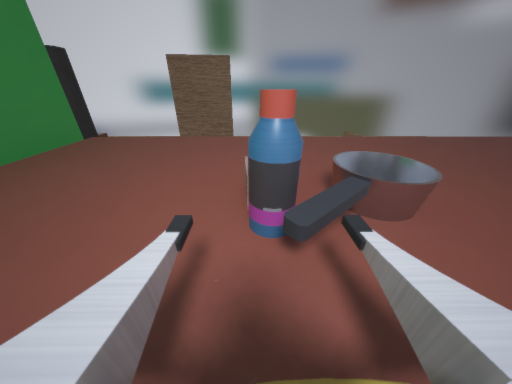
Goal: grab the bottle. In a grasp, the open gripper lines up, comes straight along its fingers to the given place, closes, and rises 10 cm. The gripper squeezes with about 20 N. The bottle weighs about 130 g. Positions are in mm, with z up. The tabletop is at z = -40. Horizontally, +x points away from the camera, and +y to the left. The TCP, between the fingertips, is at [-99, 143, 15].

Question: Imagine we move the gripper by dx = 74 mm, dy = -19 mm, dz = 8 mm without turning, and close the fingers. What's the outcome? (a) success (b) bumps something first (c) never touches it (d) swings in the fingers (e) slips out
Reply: a
